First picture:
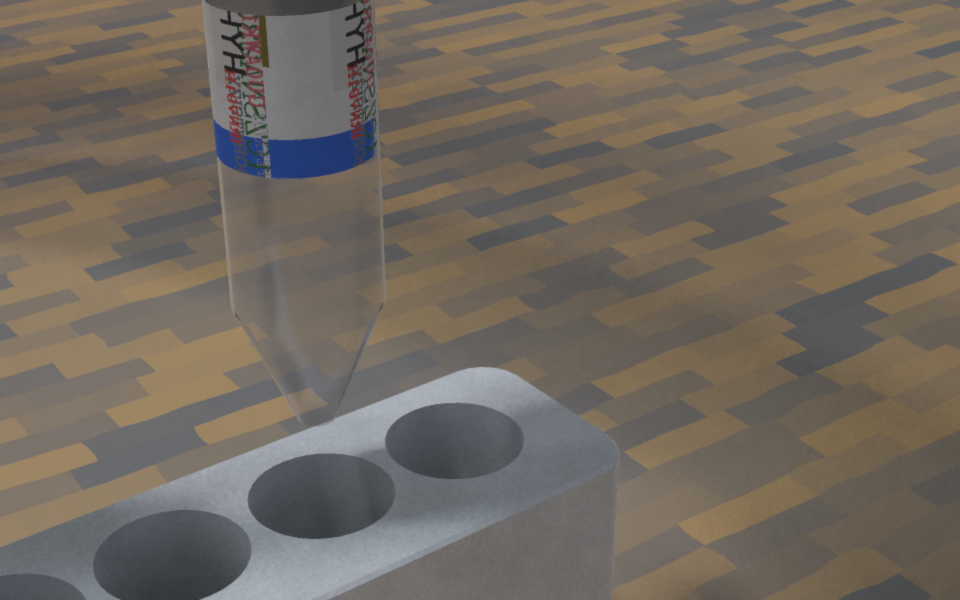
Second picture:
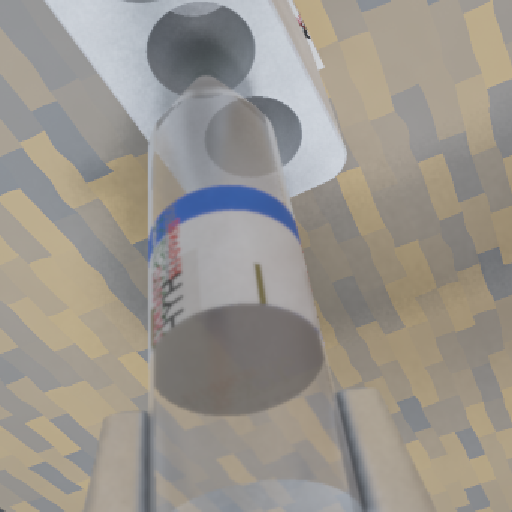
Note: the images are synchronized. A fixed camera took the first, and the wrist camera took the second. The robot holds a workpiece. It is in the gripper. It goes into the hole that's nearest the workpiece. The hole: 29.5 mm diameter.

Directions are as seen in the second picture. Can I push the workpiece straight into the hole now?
Yes. It's lined up and straight, so slide it straight in.

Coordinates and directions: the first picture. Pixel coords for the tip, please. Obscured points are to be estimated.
(316, 416)

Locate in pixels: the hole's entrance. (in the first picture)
(321, 494)

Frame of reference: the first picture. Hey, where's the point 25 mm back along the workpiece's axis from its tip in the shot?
(309, 303)

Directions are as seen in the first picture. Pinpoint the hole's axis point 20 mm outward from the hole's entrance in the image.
(316, 409)

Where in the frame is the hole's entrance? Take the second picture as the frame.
(201, 52)

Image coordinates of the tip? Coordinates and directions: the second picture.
(205, 88)

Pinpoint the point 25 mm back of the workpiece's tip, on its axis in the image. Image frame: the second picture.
(212, 146)

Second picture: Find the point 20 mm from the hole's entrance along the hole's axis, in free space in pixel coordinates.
(206, 92)

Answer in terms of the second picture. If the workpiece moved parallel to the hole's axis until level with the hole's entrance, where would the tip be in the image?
(201, 51)

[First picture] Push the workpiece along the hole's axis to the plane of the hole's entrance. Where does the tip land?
(321, 494)
